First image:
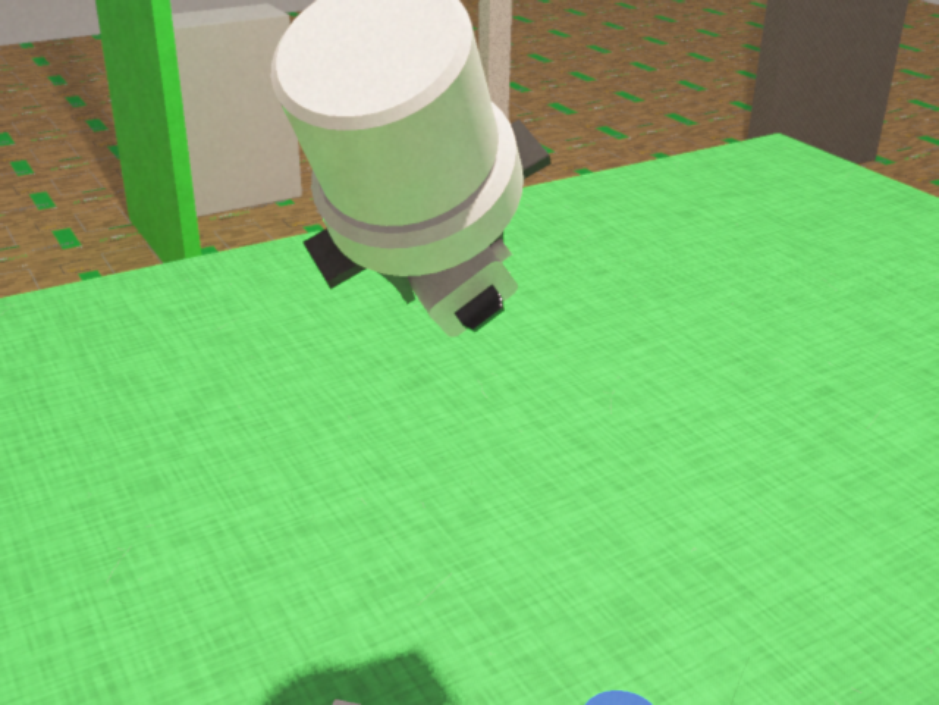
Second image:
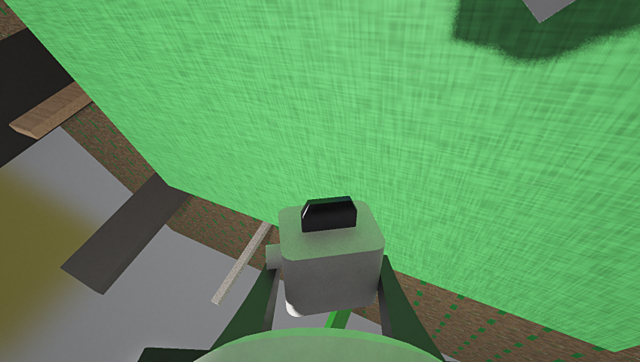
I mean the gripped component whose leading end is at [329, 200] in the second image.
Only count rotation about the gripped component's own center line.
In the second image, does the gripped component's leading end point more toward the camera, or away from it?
toward
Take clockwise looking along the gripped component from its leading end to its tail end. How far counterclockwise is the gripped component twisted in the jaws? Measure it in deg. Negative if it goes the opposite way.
12
